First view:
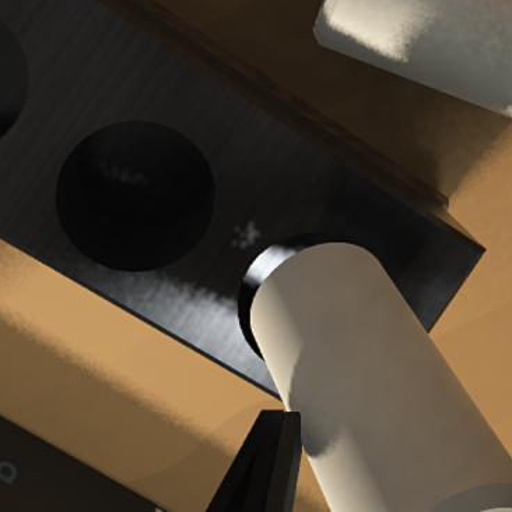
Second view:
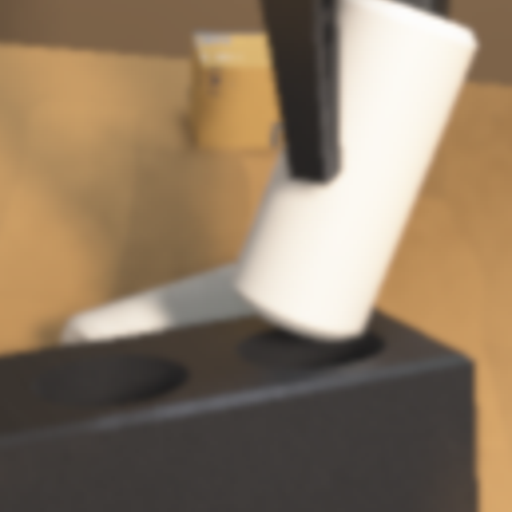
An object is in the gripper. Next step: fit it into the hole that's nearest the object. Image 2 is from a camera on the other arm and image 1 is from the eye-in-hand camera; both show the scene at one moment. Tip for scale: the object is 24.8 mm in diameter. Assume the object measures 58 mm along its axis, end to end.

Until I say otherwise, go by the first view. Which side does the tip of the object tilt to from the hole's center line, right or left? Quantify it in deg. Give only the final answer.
Left, 7.1°
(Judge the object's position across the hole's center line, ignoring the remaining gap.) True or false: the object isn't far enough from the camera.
True
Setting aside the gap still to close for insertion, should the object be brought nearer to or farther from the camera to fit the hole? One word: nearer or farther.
farther
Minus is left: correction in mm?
-1.1 mm
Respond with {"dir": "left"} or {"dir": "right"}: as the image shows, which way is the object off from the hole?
{"dir": "right"}
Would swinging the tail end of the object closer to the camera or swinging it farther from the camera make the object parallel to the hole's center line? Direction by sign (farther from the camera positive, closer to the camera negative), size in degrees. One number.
-22.4
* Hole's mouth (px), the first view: (312, 304)
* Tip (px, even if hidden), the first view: (316, 296)
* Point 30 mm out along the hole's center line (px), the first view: (333, 371)
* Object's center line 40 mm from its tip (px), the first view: (410, 466)
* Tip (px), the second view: (292, 313)
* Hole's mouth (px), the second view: (310, 345)
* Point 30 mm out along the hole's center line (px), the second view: (302, 180)
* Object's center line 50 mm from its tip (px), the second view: (395, 51)
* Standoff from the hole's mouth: 5.6 mm
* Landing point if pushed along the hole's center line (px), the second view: (294, 343)
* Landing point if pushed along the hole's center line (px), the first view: (312, 285)
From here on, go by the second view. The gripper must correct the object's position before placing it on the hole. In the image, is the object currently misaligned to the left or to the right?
To the left
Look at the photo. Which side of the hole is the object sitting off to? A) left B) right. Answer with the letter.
A
